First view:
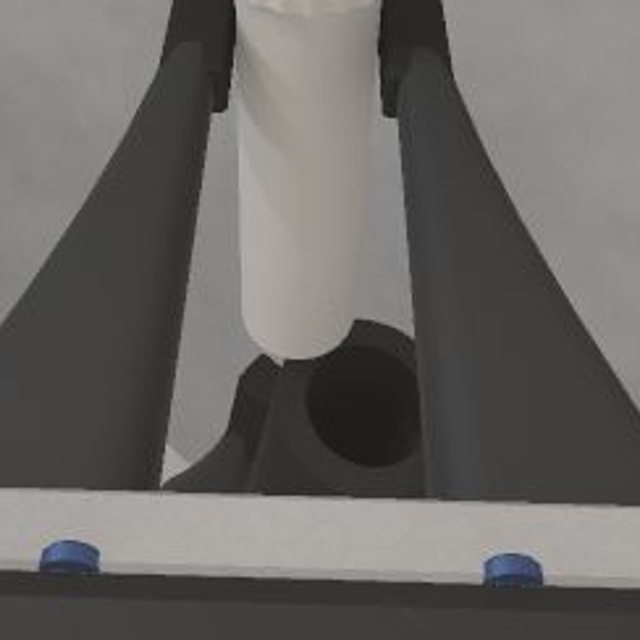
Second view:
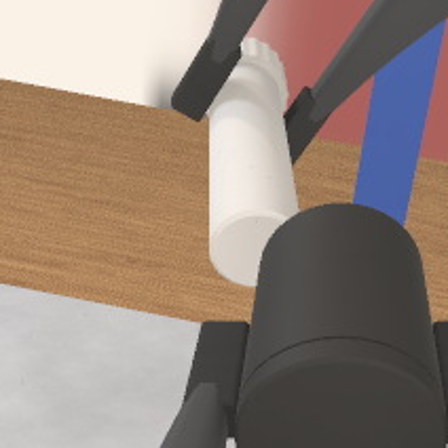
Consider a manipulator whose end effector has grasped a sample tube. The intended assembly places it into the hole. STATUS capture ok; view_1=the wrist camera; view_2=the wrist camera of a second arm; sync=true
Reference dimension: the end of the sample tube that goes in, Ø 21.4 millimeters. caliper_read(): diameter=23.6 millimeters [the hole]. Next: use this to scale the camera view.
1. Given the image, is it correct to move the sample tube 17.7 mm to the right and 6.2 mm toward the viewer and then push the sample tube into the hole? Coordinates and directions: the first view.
Not yet. Swing the sample tube's back end 8° to the right, pivoting on its tip. Then make that move, and guide it straight in.
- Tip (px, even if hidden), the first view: [298, 310]
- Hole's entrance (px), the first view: [367, 403]
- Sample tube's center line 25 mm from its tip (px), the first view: [301, 223]
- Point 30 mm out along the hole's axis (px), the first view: [403, 309]
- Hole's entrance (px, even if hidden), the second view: [341, 275]
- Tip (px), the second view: [257, 252]
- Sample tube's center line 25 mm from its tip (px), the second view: [252, 194]
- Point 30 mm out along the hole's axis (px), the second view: [340, 208]
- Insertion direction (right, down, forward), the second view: [0.00, 0.59, -0.81]
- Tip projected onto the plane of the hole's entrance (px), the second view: [253, 276]
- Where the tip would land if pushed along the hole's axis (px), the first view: [290, 339]
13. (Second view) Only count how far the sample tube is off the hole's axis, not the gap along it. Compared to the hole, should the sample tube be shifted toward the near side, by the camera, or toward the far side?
Toward the near side, 2.0 mm.
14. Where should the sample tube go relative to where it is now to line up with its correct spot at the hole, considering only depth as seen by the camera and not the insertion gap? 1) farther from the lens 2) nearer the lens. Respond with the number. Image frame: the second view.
2
